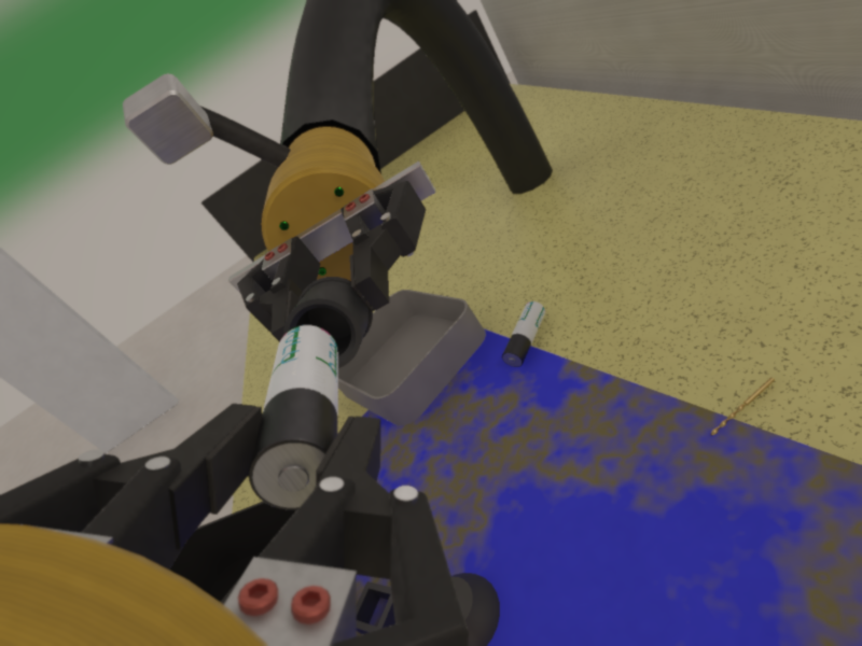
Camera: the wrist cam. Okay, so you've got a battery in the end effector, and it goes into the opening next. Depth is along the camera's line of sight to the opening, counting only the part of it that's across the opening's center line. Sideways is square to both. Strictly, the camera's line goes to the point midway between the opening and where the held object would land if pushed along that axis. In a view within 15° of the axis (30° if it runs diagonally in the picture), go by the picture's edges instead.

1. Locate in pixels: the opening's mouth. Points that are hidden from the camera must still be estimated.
(322, 335)

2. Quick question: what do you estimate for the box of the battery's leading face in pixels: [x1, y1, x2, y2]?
[278, 325, 337, 377]

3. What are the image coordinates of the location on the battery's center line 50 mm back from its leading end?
(299, 429)

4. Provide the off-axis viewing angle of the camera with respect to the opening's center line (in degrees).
24°

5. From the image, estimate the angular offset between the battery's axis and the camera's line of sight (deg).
25°

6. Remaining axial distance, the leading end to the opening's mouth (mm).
11.4 mm

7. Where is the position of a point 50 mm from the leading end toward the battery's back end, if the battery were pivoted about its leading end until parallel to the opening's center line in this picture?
(266, 423)

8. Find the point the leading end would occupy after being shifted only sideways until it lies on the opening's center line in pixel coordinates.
(316, 347)

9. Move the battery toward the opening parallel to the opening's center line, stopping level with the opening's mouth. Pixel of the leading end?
(314, 340)

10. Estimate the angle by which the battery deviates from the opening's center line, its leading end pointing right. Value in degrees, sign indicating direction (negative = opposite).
-10

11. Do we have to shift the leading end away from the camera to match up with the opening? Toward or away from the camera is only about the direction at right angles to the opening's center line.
No

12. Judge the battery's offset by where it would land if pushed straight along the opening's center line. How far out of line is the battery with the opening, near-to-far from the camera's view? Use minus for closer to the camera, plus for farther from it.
+3.3 mm

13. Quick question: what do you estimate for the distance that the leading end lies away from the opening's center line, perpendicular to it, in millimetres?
3.6 mm

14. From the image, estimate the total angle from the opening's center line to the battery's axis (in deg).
10°
